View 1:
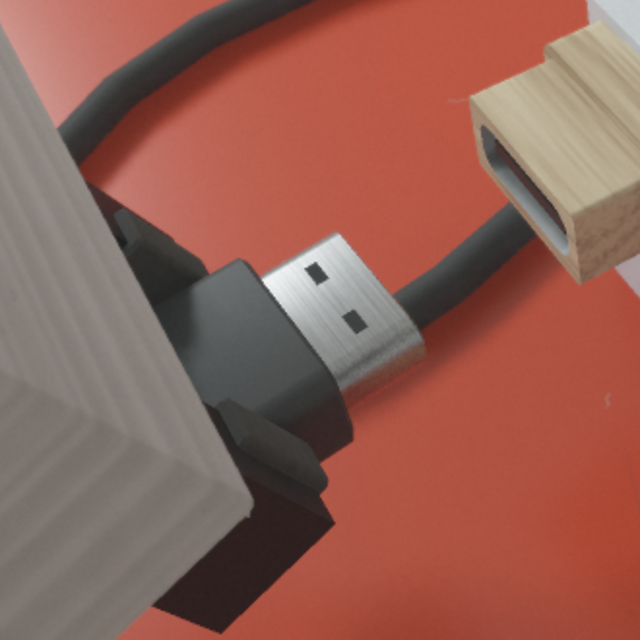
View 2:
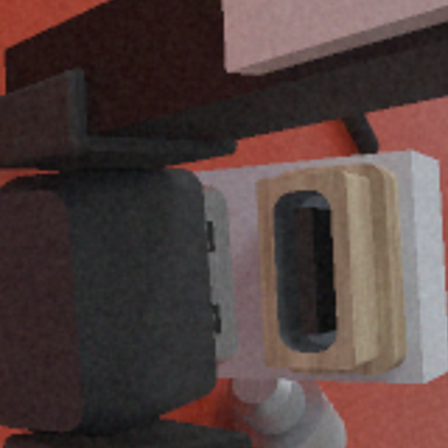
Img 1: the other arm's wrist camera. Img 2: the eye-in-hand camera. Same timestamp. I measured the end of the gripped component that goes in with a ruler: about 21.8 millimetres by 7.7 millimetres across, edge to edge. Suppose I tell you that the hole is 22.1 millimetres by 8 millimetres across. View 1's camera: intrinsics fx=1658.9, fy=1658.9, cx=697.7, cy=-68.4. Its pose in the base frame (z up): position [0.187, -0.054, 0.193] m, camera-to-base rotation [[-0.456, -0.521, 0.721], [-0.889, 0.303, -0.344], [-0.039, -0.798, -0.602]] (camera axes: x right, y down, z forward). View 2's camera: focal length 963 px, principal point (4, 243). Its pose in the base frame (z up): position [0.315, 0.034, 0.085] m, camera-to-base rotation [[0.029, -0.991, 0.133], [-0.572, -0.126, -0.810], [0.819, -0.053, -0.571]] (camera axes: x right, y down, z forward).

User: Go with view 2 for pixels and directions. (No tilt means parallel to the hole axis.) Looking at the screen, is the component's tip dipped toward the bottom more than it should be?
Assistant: No

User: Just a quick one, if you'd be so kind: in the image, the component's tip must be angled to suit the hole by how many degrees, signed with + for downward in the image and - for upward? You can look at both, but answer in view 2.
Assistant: +4°

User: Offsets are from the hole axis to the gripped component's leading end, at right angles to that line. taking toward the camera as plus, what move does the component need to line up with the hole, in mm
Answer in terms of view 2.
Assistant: +6 mm
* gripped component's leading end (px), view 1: (381, 293)
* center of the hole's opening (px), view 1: (523, 188)
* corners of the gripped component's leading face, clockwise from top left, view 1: (331, 222), (420, 328), (433, 369), (345, 262)
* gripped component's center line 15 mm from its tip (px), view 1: (270, 362)
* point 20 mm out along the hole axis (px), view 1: (377, 260)
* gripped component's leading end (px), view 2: (204, 274)
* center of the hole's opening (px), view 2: (304, 271)
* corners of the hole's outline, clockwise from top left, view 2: (271, 193), (329, 188), (338, 352), (279, 352)
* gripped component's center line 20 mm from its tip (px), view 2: (119, 292)
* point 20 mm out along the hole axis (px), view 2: (251, 274)
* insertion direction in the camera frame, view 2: [0.57, 0.01, 0.82]
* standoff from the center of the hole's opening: 20 mm
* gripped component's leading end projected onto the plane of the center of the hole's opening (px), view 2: (262, 271)
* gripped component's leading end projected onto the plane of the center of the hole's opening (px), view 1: (527, 220)
